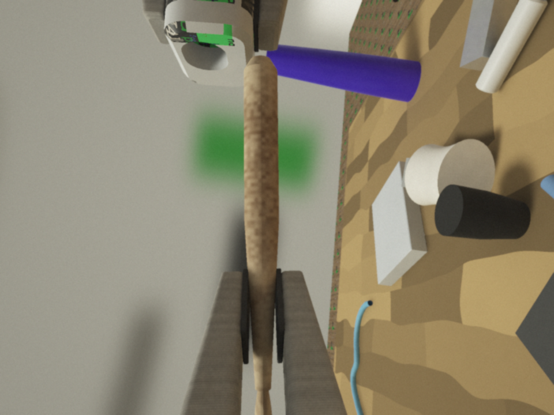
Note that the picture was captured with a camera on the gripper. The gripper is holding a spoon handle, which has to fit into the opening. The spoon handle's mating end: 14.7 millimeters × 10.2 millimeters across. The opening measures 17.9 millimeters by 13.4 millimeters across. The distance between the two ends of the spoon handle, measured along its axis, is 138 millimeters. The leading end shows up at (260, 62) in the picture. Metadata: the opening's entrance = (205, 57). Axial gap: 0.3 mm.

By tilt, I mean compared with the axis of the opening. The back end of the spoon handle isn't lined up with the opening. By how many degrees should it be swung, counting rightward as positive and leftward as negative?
-3.3°
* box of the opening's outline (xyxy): [181, 41, 228, 70]
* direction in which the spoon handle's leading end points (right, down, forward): [-0.01, -1.00, 0.07]
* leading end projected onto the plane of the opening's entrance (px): (260, 61)
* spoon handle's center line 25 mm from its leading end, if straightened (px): (256, 141)
